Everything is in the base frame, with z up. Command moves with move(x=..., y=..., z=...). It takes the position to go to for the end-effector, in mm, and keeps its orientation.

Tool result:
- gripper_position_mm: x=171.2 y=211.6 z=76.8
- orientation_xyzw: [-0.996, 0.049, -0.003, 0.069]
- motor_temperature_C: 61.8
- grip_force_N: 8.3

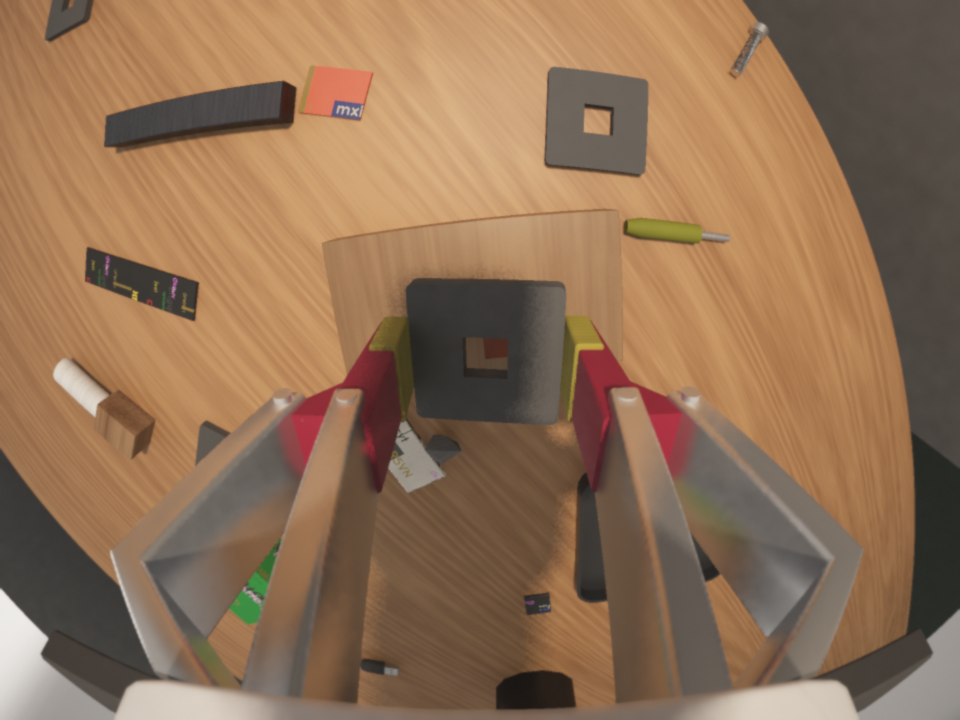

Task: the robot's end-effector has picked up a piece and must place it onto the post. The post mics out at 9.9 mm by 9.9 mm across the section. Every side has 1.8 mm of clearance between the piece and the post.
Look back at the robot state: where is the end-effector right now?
x=171.2 y=211.6 z=76.8
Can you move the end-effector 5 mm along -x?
move(x=166.2, y=211.6, z=76.8)
